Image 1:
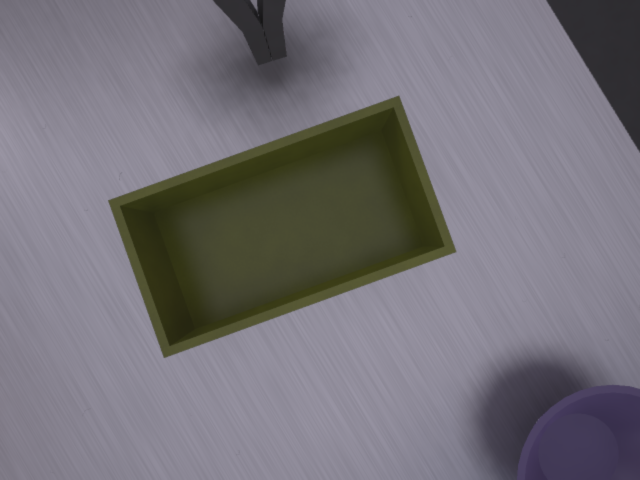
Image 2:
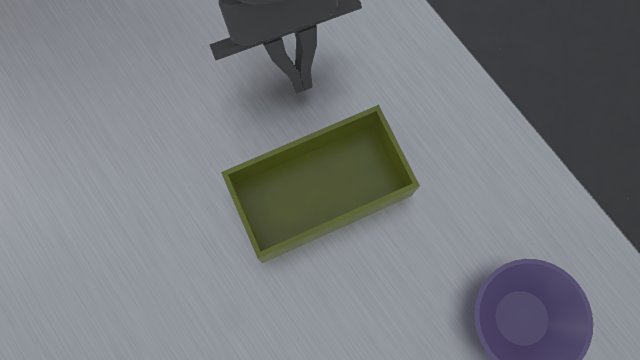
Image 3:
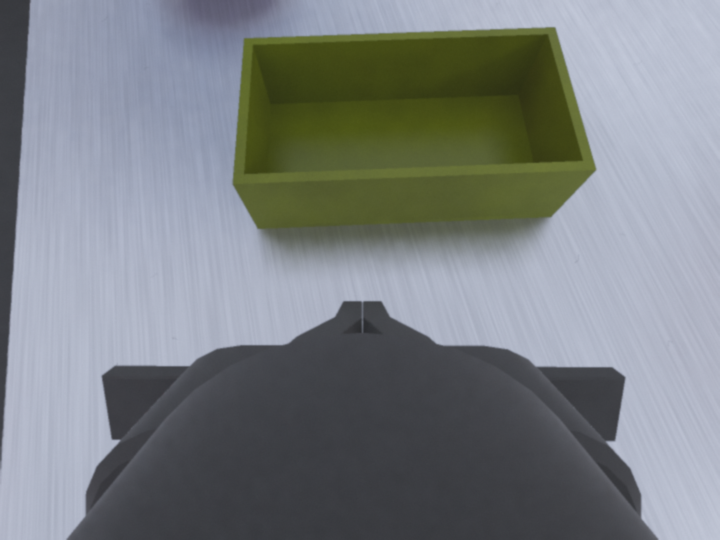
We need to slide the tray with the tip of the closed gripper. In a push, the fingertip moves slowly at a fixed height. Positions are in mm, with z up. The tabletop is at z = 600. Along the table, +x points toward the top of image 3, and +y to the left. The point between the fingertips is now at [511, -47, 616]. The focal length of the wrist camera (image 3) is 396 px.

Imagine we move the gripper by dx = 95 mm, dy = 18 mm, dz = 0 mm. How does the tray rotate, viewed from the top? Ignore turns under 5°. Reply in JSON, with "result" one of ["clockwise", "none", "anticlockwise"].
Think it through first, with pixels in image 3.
The push goes from [362, 320] to [321, 116].
In image 3, it goes mostly up.
The center of mass is at [401, 138].
The push's line passes left of the center of mass.
Pushing up, left of the center of mass, turns it clockwise.
Answer: {"result": "clockwise"}
